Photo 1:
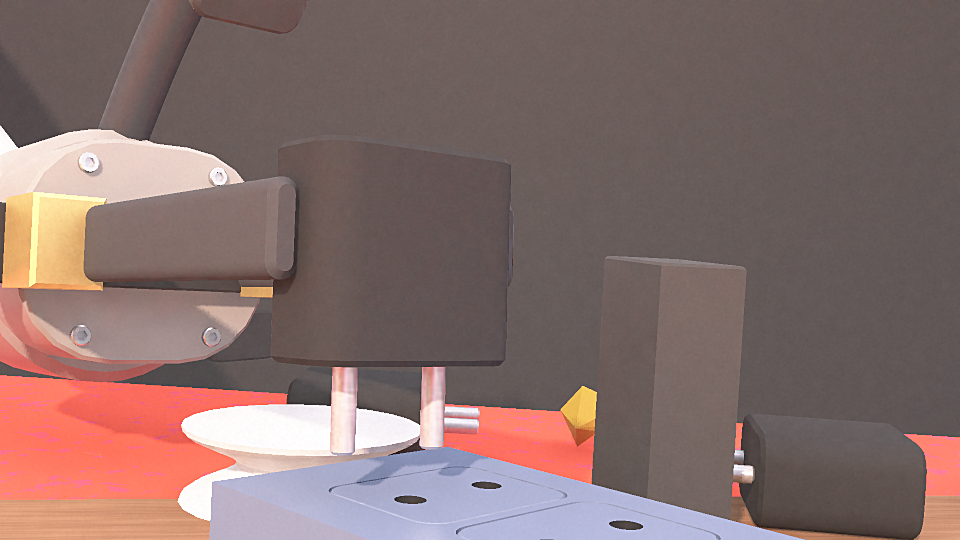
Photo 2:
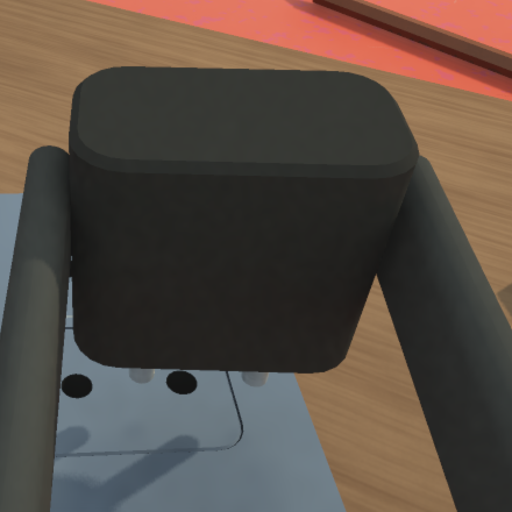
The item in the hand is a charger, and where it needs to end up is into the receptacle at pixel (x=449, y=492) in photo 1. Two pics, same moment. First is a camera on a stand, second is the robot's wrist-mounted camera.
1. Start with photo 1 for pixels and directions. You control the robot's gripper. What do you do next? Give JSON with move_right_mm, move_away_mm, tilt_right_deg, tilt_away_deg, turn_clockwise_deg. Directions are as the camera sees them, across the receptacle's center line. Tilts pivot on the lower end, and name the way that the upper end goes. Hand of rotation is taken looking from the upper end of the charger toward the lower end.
{"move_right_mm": 11.3, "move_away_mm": 3.2, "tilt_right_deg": 1, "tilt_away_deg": -5, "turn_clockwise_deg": -6}
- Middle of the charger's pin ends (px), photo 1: [388, 451]
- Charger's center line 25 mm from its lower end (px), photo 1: [393, 309]
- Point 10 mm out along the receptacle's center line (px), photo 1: [452, 437]
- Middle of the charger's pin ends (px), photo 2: [197, 376]
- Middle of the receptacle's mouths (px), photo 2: [129, 384]
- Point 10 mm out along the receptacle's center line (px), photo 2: [133, 345]
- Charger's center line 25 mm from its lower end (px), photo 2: [213, 272]
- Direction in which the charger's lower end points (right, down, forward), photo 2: [-0.01, 0.74, 0.67]
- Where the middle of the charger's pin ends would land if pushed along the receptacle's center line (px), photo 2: [192, 405]
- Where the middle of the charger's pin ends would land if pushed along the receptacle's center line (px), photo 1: [386, 493]
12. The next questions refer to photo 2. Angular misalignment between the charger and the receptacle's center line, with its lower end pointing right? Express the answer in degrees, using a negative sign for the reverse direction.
1
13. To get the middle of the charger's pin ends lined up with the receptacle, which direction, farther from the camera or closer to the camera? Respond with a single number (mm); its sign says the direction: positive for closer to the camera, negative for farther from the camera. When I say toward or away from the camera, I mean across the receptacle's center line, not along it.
-2.5
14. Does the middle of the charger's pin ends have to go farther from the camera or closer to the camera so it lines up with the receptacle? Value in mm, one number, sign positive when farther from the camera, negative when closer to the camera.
2.5
